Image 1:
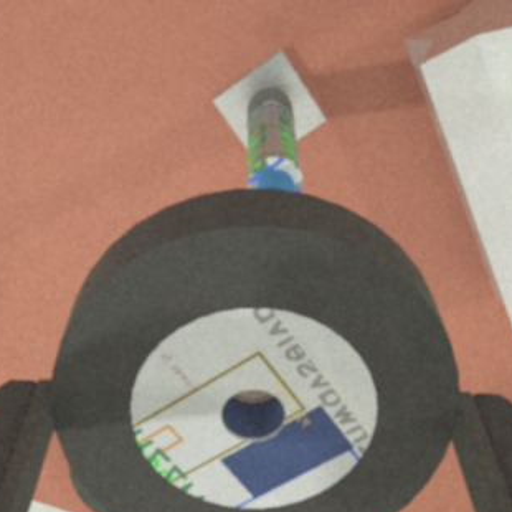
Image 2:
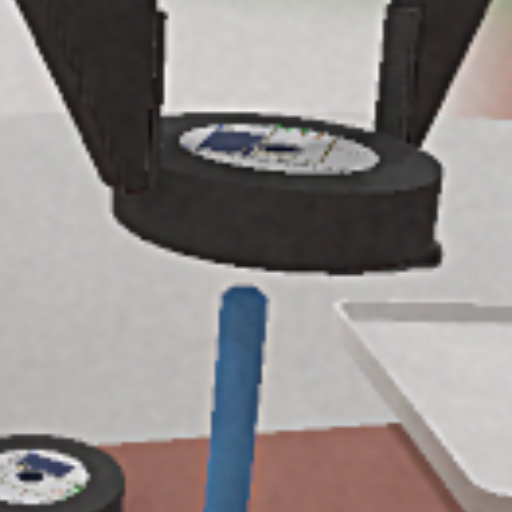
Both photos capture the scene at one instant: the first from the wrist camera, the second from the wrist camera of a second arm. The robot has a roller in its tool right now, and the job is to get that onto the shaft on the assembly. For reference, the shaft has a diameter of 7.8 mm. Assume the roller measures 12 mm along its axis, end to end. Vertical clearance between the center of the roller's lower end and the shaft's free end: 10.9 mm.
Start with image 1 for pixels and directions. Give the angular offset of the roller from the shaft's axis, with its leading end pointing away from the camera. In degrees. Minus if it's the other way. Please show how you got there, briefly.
If it were straight, the roller would be seen about 33° from end-on
It's seen about 32° from end-on
Its back end leans 33 - 32 = 1° nearer to the camera, so its leading end points further from the camera
So: 1

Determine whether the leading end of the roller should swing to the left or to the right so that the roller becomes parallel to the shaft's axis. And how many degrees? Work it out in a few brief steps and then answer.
Leading end at (252, 364)
10 mm back along its center line: (253, 405)
If it were straight, that would be at (253, 406)
The difference has a component of 0.2 px to the right
At about 7.7 px/mm, that's 0.2 / 7.7 = 0.0 mm
Its back end leans asin(0.0 / 10) = 0° that way
So: 0°

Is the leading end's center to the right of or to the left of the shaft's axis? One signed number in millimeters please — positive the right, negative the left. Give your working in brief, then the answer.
Leading end at (252, 364), shaft at (285, 324)
Gap along the axis ≈ 10.9 mm
Pushed straight on, it lands at (252, 324)
Its miss has a component of 33.5 px to the left
Scale that way ≈ 6.68 px/mm
Offset = 33.5 / 6.68 = 5.0 mm
So: -5.0

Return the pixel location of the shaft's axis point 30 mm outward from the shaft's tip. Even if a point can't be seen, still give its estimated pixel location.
(295, 450)

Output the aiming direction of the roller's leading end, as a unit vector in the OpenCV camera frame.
[0.03, -0.57, 0.82]

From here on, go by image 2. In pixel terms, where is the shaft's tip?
(245, 289)

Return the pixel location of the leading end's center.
(272, 221)

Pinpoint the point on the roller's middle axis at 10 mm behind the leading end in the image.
(278, 161)

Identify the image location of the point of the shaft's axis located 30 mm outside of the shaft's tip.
(258, 108)

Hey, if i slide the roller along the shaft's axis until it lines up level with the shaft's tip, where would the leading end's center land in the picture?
(267, 284)

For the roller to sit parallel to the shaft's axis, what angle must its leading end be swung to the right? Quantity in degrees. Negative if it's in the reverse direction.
1

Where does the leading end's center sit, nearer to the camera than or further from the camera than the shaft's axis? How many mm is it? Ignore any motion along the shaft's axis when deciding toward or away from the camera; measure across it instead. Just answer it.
3.6 mm further

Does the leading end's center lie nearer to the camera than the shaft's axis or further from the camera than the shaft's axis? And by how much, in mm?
3.6 mm further
